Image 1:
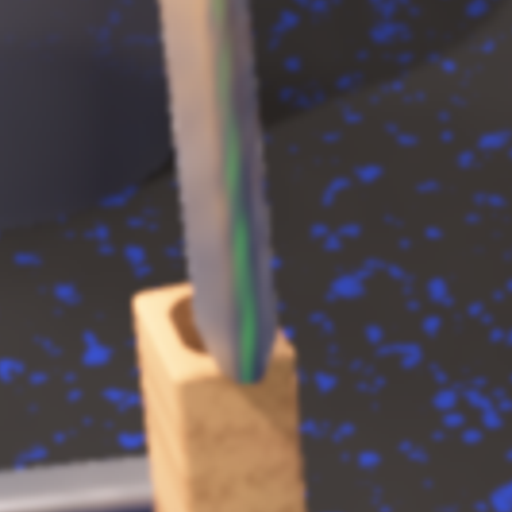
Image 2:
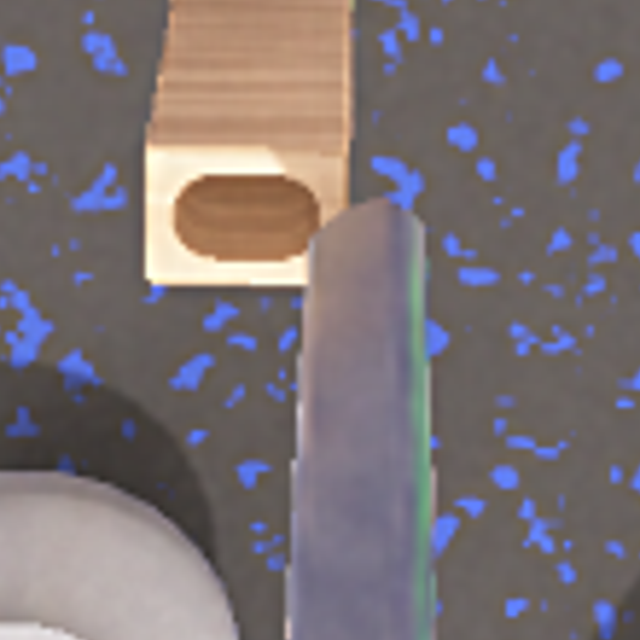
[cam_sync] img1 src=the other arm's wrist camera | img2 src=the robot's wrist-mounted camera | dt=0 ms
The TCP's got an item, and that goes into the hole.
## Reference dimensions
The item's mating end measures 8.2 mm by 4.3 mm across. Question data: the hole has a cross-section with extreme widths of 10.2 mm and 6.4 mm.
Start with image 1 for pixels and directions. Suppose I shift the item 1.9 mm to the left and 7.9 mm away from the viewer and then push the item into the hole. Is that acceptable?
Not yet. Twist the item 20° clockwise, as seen from its back end. Then make that move, and guide it straight in.
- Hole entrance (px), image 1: (212, 323)
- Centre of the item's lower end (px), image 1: (240, 370)
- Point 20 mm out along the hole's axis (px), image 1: (193, 105)
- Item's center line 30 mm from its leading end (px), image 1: (207, 30)
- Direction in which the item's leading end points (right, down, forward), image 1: [0.00, 0.84, 0.54]
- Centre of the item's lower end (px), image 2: (366, 220)
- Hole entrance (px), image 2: (246, 217)
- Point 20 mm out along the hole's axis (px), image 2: (233, 345)
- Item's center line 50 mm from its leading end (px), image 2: (361, 602)
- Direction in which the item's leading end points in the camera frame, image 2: [0.01, -0.28, 0.96]
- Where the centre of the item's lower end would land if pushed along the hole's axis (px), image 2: (366, 218)
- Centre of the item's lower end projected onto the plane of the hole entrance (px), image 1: (240, 373)
